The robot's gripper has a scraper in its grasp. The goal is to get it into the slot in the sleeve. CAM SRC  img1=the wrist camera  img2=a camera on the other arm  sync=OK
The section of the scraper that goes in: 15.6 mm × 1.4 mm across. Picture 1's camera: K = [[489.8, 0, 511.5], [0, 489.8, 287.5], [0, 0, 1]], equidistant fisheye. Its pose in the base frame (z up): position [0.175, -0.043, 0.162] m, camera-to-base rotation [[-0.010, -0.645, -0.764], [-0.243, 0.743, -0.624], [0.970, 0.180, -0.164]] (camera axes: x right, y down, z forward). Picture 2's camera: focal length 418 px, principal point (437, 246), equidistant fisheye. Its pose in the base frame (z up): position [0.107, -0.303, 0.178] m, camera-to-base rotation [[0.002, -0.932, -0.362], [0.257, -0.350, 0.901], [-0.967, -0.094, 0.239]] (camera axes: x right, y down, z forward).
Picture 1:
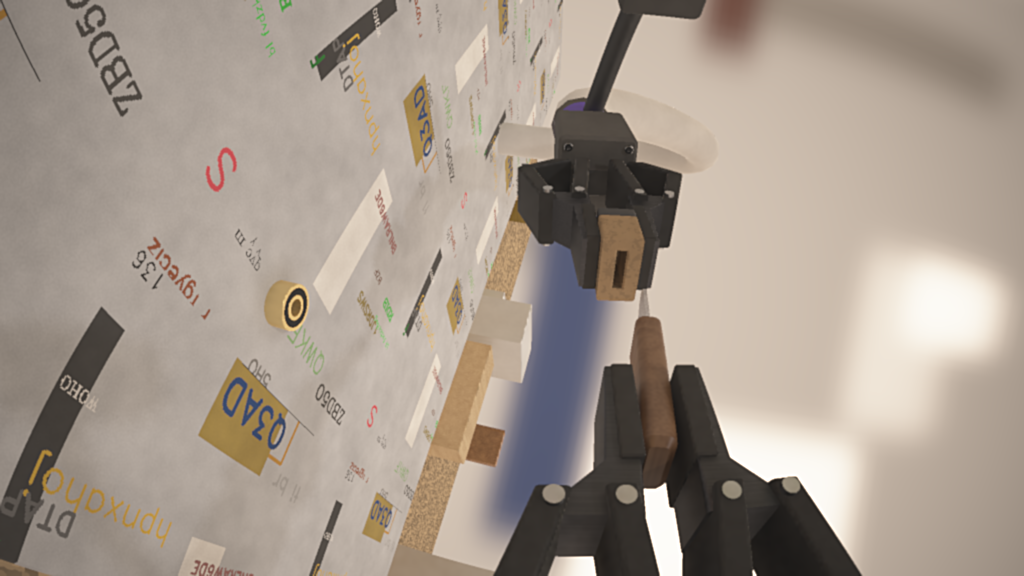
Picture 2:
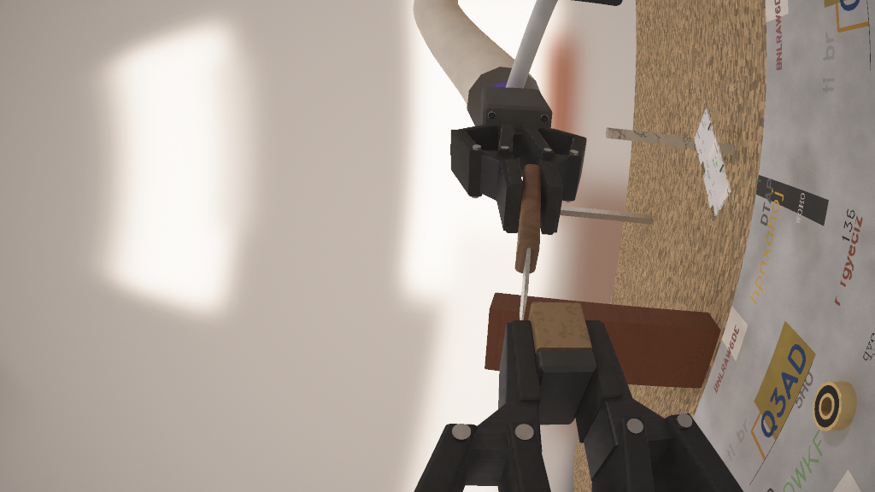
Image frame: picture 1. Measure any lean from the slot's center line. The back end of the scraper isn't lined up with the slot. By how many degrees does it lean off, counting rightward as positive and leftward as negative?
-4°

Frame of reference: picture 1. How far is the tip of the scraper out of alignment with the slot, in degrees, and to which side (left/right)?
4 degrees, right

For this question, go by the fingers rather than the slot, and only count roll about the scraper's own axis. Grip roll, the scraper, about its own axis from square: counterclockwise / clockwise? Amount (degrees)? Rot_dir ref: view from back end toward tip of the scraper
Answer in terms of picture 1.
clockwise, 1°

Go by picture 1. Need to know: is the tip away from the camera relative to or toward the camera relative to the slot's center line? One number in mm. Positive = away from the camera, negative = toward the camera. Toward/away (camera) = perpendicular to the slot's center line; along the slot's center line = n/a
6.8

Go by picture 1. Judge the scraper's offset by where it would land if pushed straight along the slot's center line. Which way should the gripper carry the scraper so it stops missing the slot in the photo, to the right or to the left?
It should carry it to the left.

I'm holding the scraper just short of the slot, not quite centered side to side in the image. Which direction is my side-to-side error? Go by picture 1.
Rightward.

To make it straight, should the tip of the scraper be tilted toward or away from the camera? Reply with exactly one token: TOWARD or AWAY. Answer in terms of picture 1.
TOWARD

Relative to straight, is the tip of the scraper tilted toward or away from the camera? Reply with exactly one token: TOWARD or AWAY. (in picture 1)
AWAY
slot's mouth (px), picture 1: (619, 270)
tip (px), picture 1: (640, 297)
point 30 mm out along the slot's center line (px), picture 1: (629, 317)
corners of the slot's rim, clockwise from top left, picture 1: (617, 251), (627, 251), (622, 289), (612, 289)
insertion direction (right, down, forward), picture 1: [0.06, -0.59, 0.81]
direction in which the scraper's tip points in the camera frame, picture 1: [0.19, -0.44, 0.88]
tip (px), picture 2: (522, 320)
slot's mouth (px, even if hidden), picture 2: (548, 335)
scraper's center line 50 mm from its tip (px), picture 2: (528, 229)
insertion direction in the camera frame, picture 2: [-0.07, 0.57, -0.82]
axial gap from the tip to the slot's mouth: 11.7 mm
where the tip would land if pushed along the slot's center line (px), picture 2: (524, 344)
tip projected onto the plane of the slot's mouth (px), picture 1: (636, 280)

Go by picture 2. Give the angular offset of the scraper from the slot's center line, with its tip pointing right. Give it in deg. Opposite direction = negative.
-9
